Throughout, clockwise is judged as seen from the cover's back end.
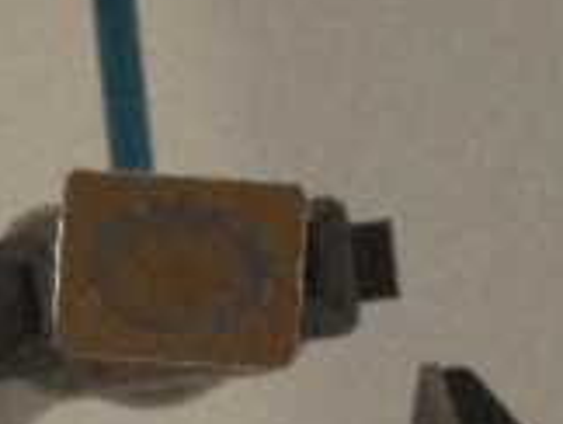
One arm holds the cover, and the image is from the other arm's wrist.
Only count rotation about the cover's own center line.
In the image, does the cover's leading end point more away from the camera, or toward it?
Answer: Toward
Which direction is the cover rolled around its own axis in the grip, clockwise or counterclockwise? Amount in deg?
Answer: Counterclockwise, 11 deg
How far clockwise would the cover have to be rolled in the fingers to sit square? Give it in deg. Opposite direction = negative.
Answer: +11
